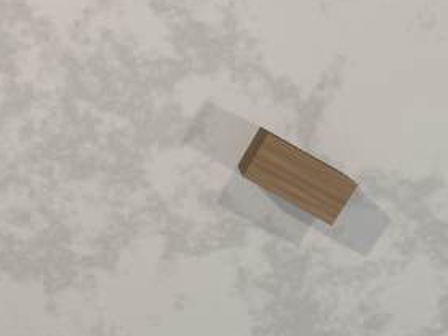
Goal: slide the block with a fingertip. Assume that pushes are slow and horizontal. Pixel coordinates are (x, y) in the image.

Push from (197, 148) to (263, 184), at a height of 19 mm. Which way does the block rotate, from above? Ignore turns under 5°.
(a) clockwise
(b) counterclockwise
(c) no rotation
b
